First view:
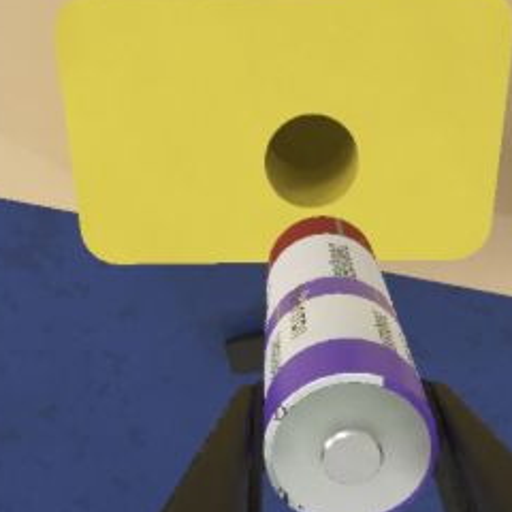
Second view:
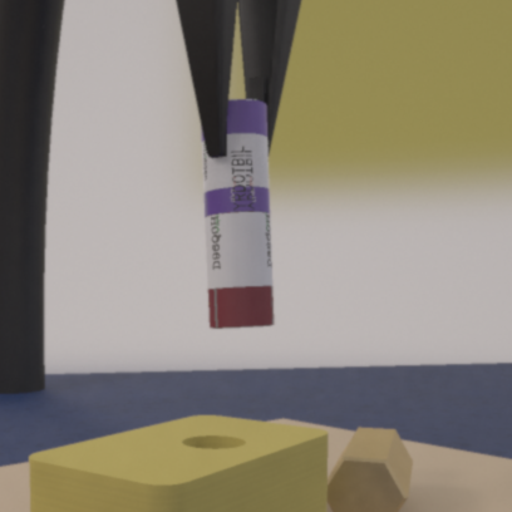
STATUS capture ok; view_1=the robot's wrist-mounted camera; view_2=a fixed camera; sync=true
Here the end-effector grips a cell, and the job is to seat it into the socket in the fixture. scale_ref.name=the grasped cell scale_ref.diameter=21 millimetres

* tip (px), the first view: (321, 268)
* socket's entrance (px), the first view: (311, 162)
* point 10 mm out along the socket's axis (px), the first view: (313, 174)
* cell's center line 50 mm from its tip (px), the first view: (339, 380)
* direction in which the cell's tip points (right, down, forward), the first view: [0.01, -0.44, 0.90]
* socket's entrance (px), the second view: (213, 442)
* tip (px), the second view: (241, 327)
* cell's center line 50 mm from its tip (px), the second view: (235, 171)
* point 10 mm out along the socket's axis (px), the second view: (213, 412)
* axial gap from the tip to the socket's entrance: 39.3 mm
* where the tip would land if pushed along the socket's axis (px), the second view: (241, 445)
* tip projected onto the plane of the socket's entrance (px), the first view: (313, 207)
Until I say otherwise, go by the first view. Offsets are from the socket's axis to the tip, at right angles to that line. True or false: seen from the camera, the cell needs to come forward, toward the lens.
True
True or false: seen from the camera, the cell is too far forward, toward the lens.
False
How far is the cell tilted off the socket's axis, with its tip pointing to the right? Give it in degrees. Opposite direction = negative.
-0.7
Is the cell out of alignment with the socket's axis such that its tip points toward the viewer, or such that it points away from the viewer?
away
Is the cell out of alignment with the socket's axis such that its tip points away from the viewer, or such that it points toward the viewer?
away
